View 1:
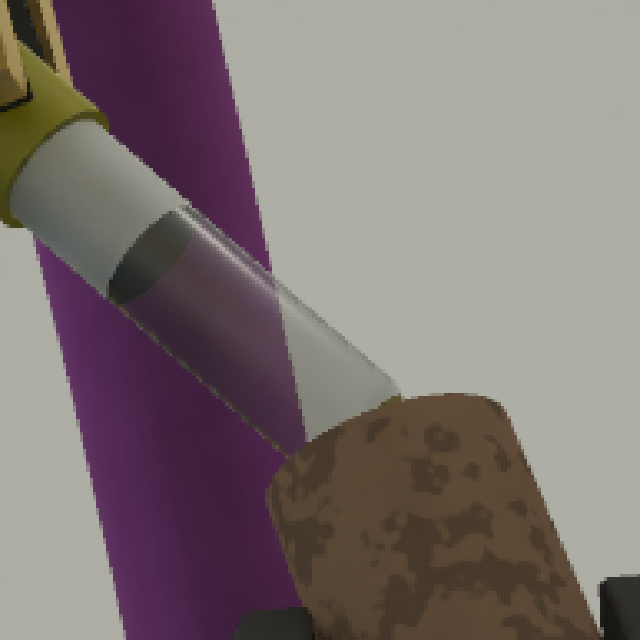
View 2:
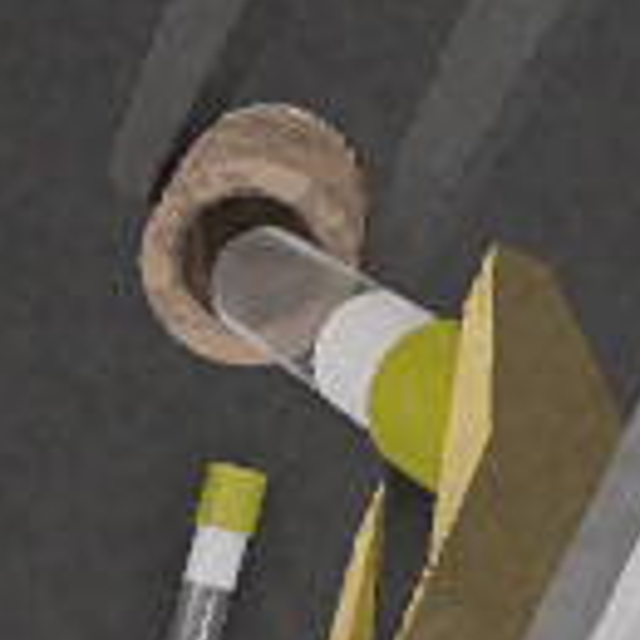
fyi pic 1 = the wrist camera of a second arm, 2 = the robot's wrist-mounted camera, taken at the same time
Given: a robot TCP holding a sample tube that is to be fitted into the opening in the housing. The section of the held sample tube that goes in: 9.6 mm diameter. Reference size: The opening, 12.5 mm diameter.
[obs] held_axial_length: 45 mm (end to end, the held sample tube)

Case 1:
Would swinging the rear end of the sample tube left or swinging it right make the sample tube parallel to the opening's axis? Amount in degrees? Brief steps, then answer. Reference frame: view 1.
Tip at (363, 439)
30 mm back along its center line: (78, 189)
If it were straight, that would be at (242, 126)
The difference has a component of 172.7 px left
At about 12.68 px/mm, that's 172.7 / 12.68 = 13.6 mm
Its rear end leans asin(13.6 / 30) = 27° that way, so its tip points right
Final answer: 27° right
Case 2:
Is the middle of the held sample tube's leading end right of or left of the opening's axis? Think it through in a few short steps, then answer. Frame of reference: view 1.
Tip at (363, 439), opening at (388, 463)
Gap along the axis ≈ 2.6 mm
Pushed straight in, it lands at (374, 469)
Its miss has a component of 14.9 px left
Scale that way ≈ 13.52 px/mm
Offset = 14.9 / 13.52 = 1.1 mm
Final answer: Left
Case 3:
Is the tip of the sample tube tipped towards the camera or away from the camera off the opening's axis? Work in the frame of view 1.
Away
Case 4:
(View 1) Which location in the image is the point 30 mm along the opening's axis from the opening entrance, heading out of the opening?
(265, 146)
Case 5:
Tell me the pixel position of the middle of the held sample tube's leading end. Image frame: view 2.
(257, 278)
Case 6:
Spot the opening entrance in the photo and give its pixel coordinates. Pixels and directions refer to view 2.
(248, 263)
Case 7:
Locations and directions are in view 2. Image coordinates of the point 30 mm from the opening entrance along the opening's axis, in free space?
(206, 382)
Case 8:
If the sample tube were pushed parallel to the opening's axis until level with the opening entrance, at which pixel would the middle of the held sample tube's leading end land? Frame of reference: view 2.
(260, 269)
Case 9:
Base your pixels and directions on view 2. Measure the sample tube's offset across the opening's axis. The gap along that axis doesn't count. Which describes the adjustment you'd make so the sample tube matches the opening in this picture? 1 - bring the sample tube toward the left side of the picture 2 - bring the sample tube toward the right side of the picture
1
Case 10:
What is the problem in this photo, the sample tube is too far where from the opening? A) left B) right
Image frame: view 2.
B
